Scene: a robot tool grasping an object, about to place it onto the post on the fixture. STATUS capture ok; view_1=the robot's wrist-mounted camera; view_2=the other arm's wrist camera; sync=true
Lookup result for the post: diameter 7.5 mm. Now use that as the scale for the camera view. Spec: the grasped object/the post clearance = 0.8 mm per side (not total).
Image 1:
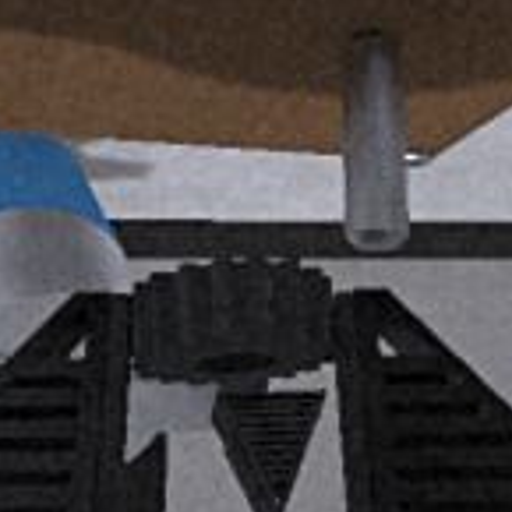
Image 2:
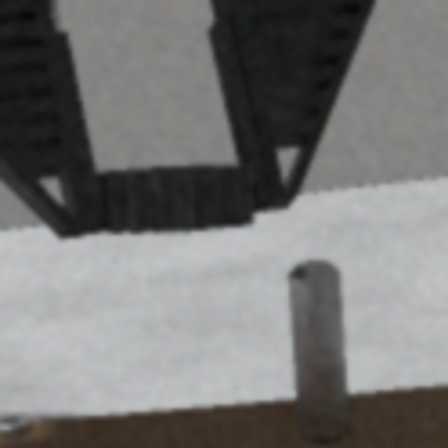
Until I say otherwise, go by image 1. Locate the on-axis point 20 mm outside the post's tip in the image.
[383, 419]

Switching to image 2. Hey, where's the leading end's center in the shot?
[177, 227]

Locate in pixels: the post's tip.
[313, 264]

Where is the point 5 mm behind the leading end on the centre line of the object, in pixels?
[175, 192]

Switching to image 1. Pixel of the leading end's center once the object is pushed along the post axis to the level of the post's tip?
[229, 234]

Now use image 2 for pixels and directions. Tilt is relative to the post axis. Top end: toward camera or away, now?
away

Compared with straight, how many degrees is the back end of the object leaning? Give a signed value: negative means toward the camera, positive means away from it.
+8°

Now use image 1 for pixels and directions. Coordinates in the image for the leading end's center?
[230, 289]

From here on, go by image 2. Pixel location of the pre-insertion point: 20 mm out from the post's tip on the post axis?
[305, 122]

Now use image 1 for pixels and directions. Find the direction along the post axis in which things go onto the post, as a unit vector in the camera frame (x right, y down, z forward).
[-0.01, -0.99, 0.16]

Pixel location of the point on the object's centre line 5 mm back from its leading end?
[233, 333]

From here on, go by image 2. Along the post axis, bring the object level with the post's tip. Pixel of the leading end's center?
[180, 270]

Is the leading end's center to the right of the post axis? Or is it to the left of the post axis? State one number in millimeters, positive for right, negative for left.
-18.7

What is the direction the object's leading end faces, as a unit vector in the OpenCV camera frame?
[0.05, 1.00, 0.06]

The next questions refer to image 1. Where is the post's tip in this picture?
[377, 247]

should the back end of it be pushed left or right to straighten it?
left

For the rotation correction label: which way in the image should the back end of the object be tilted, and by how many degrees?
Left, 4°

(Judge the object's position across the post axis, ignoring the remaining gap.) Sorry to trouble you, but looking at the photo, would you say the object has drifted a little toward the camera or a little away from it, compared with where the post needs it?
toward

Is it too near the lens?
Yes
